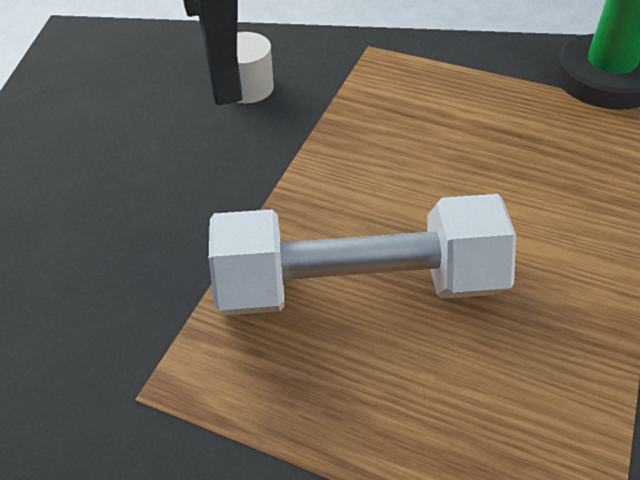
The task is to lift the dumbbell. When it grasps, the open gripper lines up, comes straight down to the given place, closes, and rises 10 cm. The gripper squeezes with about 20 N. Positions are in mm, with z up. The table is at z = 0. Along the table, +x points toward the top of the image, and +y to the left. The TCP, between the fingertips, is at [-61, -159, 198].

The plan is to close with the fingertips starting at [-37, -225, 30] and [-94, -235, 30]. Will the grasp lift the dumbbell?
No
